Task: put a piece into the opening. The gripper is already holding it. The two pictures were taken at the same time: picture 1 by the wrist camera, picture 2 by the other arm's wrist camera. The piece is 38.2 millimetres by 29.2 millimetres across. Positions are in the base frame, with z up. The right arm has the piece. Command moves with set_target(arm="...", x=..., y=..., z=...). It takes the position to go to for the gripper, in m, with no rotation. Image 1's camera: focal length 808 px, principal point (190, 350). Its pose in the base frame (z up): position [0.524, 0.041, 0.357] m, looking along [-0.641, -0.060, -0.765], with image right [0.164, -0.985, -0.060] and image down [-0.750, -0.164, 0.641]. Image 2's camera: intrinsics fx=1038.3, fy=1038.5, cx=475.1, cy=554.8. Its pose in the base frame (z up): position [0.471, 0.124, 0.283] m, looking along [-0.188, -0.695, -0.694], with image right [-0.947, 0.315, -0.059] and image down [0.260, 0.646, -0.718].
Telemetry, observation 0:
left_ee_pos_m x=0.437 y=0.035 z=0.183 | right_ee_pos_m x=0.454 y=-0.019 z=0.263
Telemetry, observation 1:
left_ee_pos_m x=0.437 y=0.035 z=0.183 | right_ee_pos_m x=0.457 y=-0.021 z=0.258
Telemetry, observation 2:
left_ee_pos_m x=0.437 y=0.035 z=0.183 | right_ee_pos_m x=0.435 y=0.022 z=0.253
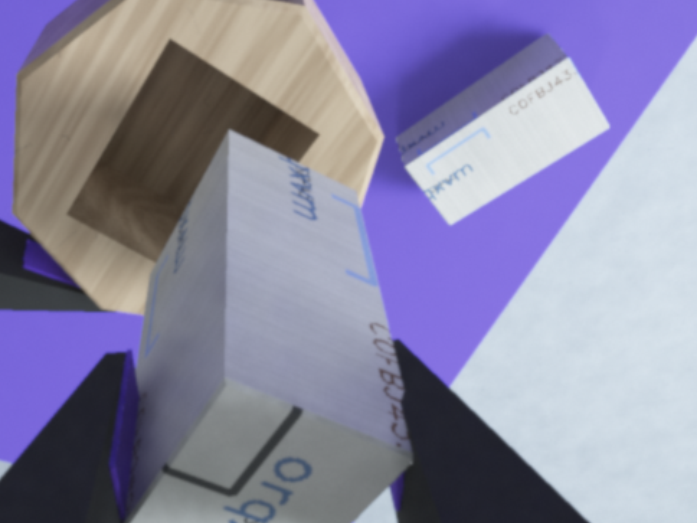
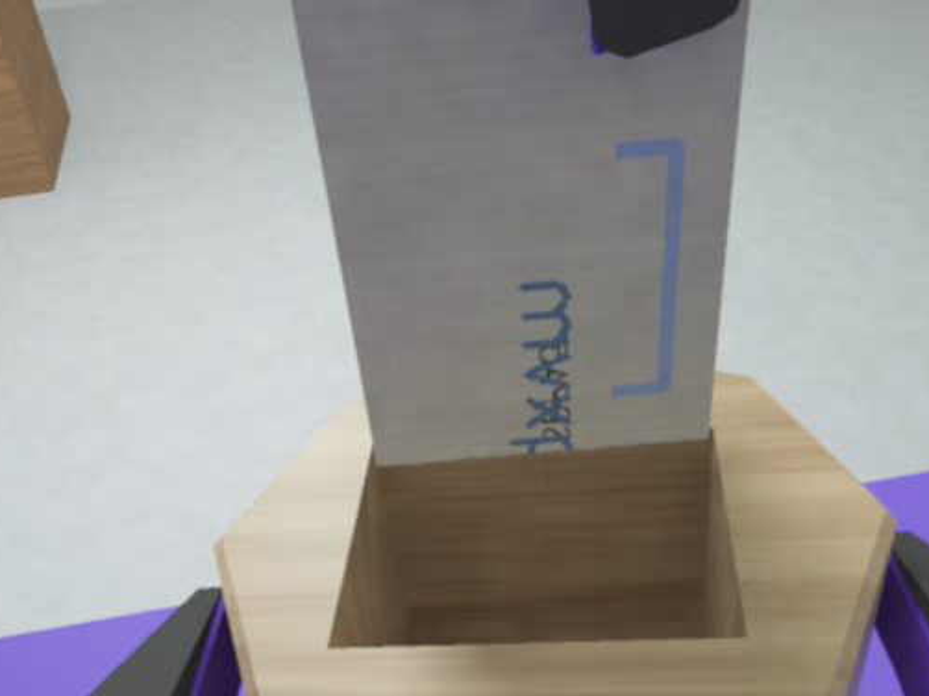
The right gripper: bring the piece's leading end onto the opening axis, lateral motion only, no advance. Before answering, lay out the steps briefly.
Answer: Now at x=0.435 y=0.022 z=0.253
Move by x=0.006 y=0.014 z=0.000
x: 0.435 + 0.006 = 0.441
y: 0.022 + 0.014 = 0.036
z: 0.253 + 0.000 = 0.253
=> set_target(arm="right", x=0.441, y=0.036, z=0.253)
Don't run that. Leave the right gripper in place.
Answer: set_target(arm="right", x=0.435, y=0.022, z=0.253)
